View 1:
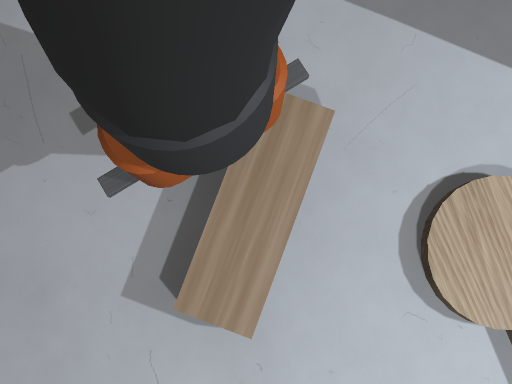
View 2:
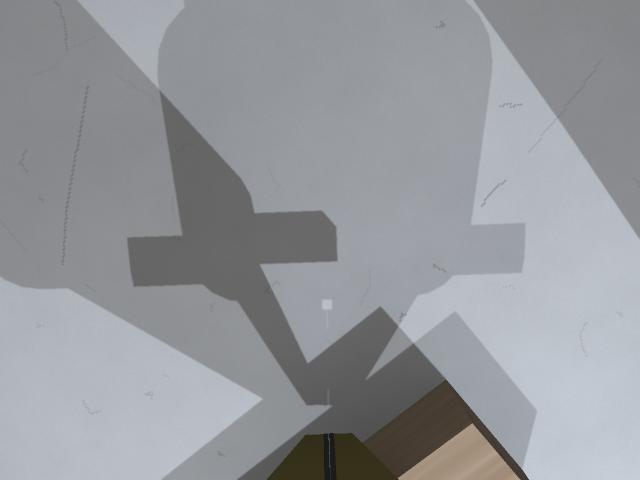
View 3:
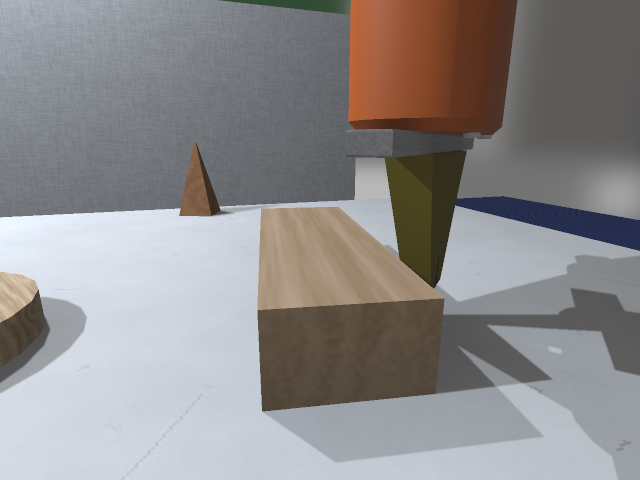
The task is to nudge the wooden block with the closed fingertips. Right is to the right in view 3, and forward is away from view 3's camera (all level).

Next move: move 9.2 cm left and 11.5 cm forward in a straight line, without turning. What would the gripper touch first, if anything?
The wooden block
